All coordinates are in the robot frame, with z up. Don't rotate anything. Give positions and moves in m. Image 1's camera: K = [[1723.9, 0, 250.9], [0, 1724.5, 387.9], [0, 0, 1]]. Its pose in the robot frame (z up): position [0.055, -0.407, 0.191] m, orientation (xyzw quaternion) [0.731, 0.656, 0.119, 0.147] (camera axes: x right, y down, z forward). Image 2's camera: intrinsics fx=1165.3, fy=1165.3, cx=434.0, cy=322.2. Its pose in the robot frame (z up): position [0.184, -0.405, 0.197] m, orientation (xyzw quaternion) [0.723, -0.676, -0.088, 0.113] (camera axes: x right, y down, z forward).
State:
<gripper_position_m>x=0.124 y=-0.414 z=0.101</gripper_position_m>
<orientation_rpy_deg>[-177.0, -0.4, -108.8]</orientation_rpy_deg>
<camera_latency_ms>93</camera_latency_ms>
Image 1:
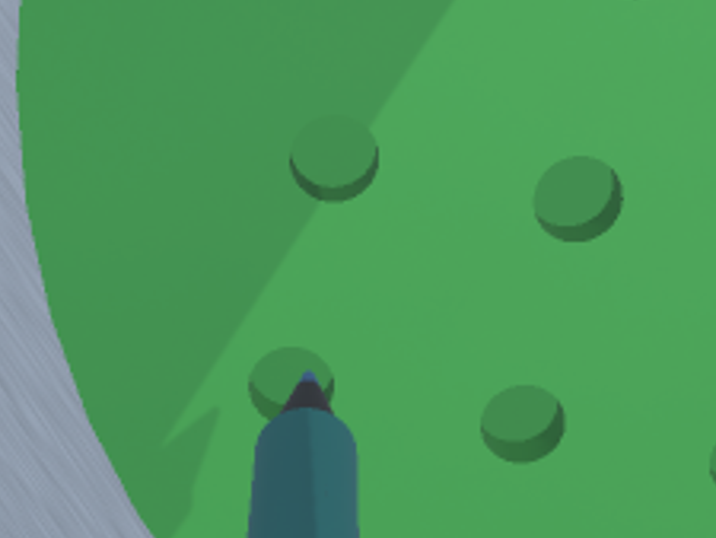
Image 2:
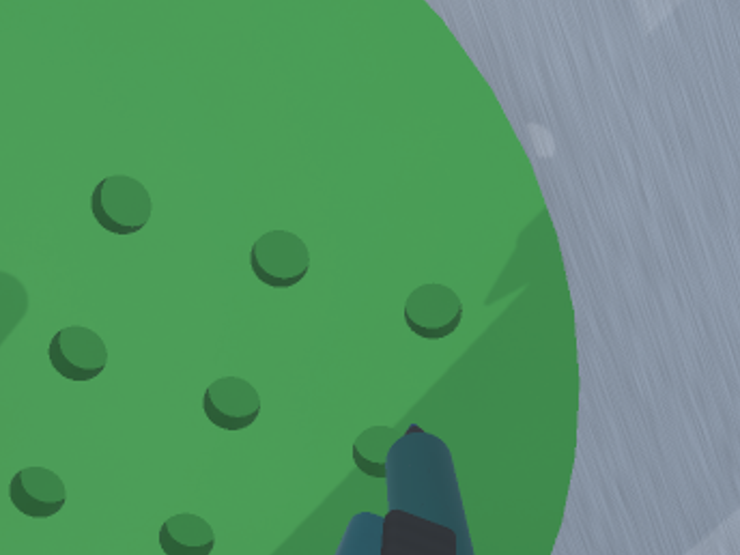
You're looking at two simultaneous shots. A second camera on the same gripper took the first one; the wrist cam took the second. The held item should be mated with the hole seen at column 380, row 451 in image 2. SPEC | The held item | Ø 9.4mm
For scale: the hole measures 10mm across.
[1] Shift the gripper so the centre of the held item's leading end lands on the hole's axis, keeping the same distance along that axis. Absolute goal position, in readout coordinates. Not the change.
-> x=0.109 y=-0.409 z=0.101
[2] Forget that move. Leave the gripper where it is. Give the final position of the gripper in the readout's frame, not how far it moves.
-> x=0.124 y=-0.414 z=0.101
